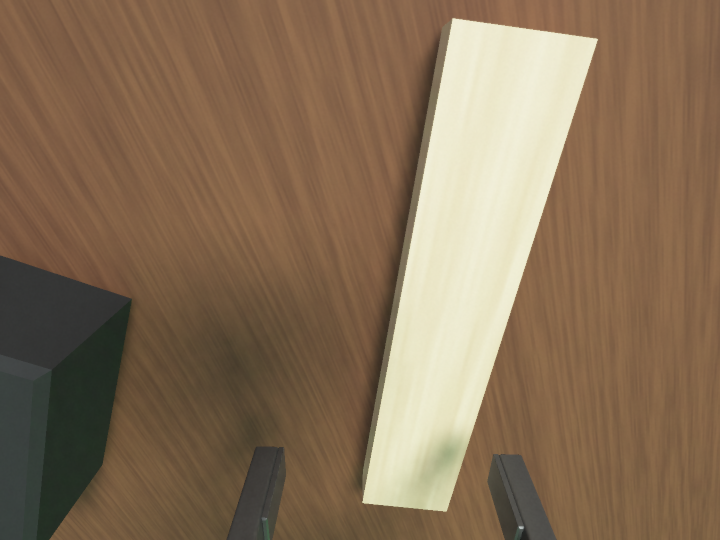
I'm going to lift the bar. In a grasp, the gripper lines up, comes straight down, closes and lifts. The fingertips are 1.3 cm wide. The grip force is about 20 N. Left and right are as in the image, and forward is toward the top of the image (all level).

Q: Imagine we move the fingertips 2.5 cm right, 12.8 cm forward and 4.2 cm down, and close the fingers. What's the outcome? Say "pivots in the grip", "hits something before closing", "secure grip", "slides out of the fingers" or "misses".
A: secure grip
